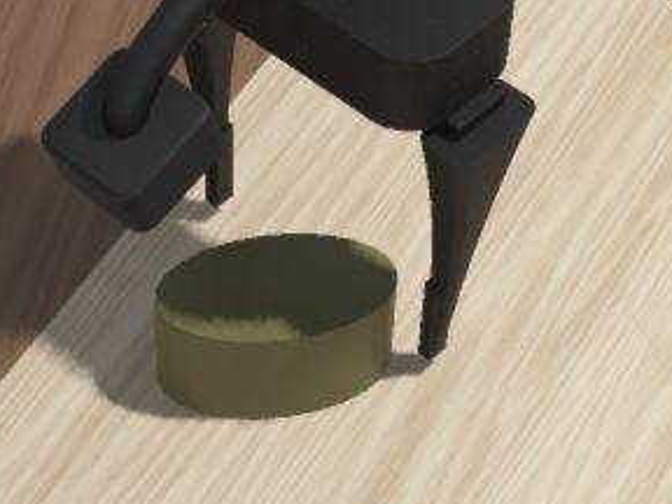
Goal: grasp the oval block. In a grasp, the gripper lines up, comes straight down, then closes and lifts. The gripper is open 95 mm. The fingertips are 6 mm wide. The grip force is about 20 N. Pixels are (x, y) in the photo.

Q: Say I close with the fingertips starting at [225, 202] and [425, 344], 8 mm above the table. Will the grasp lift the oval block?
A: No.
